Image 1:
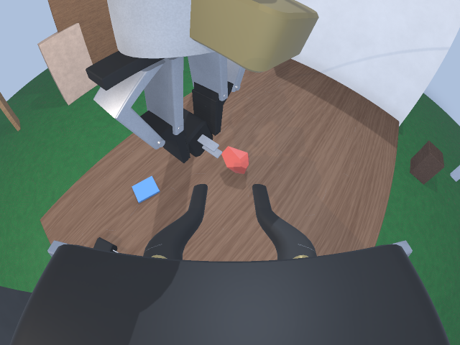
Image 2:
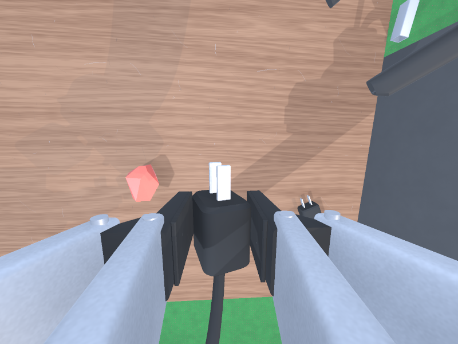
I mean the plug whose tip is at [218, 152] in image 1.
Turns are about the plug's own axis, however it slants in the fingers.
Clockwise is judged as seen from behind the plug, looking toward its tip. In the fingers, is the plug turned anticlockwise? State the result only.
No
